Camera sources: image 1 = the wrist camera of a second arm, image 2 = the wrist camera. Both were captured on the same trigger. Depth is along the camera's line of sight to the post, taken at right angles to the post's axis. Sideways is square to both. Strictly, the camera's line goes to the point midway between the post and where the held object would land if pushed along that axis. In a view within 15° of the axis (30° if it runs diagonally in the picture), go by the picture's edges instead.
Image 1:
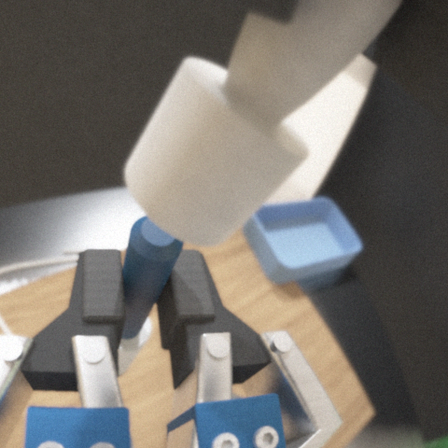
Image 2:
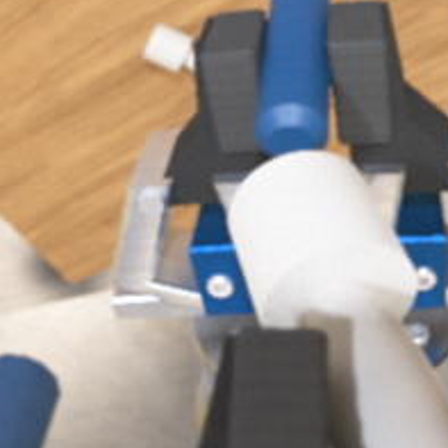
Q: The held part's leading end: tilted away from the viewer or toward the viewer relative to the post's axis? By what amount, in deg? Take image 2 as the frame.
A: away, 7 degrees
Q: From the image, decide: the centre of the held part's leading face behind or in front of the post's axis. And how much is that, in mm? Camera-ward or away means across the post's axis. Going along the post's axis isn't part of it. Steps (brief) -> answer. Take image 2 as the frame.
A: Image 2: leading end at [298, 209], post at [291, 142]
Image 1: leading end at [181, 196], post at [158, 230]
Let g be the gap along the axis, d the offset away from image 2's camera, and s the offset to the right in image 2
s ≈ 1.4 mm
In image 2 it looks 8.5 mm out along the axis: 0.65 g + 0.76 d - 0.01 s = 8.5
In image 1 it looks 5.9 mm out along the axis: 0.6 g - 0.79 d + 0.16 s = 5.9
Solving: g = 11.4 mm, d = 1.5 mm
Final answer: behind, 1.5 mm
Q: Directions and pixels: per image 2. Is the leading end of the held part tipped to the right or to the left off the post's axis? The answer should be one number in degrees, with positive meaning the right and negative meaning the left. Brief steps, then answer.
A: Leading end at [298, 209]
30 mm back along its center line: [376, 388]
If it were straight, that would be at [286, 413]
The difference has a component of 86.3 px to the right
At about 9.57 px/mm, that's 86.3 / 9.57 = 9.0 mm
Its tail end leans asin(9.0 / 30) = 17° that way, so its leading end points to the left
Final answer: -17
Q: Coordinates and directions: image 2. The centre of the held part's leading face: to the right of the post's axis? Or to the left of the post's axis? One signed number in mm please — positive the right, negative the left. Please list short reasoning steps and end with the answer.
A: Leading end at [298, 209], post at [291, 142]
Gap along the axis ≈ 11.4 mm
Pushed straight on, it lands at [301, 151]
Its miss has a component of 10.2 px to the right
Scale that way ≈ 7.31 px/mm
Offset = 10.2 / 7.31 = 1.4 mm
Final answer: 1.4
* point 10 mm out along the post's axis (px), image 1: [170, 193]
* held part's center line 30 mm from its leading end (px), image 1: [307, 23]
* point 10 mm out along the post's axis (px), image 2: [288, 193]
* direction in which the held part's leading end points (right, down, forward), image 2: [-0.23, -0.78, 0.59]
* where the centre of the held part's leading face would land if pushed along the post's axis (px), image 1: [166, 238]
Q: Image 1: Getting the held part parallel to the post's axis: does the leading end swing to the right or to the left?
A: right
